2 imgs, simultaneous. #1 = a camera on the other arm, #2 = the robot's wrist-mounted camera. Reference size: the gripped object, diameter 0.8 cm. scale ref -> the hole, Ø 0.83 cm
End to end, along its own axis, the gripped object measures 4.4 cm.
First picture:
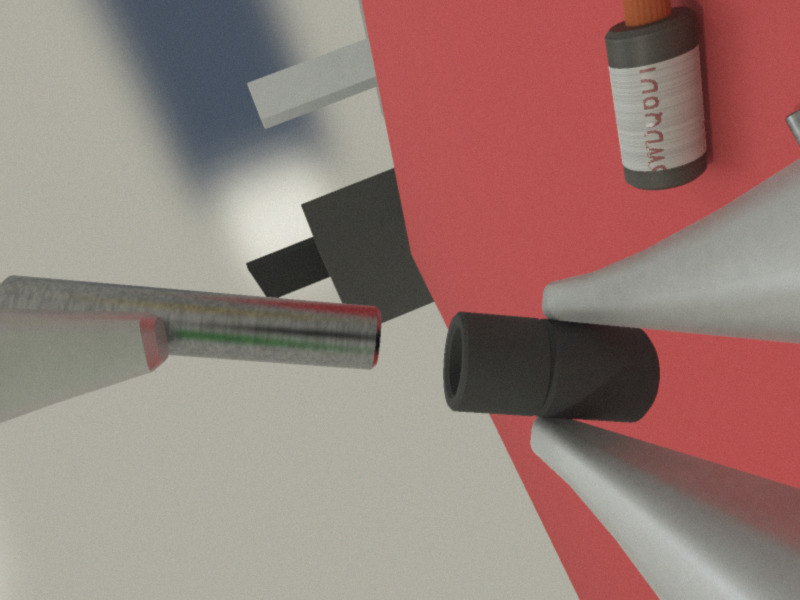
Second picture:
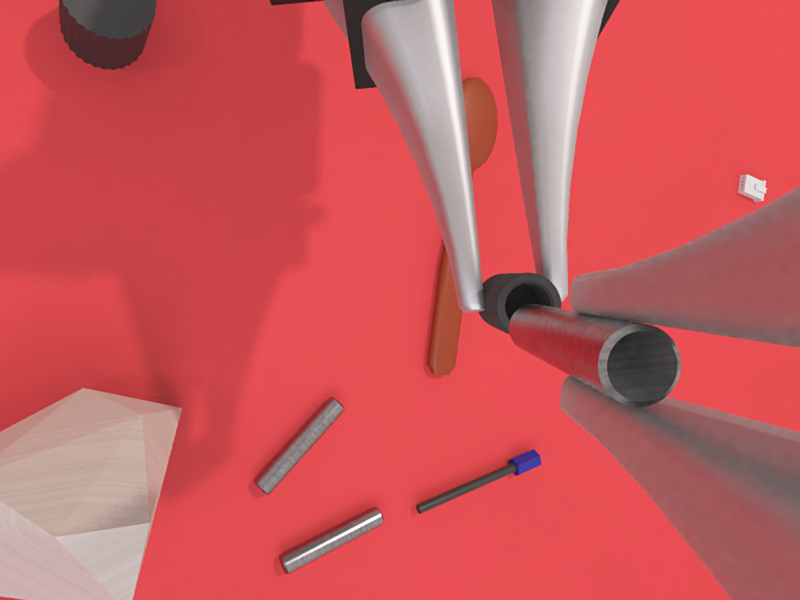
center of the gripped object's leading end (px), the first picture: [377, 338]
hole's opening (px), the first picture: [453, 360]
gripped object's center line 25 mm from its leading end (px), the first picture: [171, 321]
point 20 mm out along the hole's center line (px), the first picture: [287, 348]
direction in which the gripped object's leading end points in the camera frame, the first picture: [0.99, 0.09, 0.12]
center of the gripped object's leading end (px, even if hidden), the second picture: [532, 327]
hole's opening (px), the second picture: [528, 306]
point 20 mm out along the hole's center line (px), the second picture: [560, 312]
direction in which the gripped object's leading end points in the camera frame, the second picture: [-0.02, -0.04, 1.00]
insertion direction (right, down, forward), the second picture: [-0.02, -0.04, 1.00]
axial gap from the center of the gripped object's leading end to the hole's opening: 9.1 mm
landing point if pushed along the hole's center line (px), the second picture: [520, 323]
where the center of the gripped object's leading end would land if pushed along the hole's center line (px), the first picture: [449, 344]
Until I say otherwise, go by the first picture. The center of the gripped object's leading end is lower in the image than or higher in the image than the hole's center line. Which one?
higher
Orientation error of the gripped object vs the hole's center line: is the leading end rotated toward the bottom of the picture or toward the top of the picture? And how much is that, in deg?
0°
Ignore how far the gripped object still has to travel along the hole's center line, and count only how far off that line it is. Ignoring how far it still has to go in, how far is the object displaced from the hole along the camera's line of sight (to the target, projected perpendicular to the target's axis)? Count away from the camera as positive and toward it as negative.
+2.8 mm
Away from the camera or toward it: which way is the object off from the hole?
away
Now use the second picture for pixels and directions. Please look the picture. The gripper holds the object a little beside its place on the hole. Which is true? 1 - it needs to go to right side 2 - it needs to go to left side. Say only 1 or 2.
1
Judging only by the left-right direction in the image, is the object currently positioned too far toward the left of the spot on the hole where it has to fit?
Yes
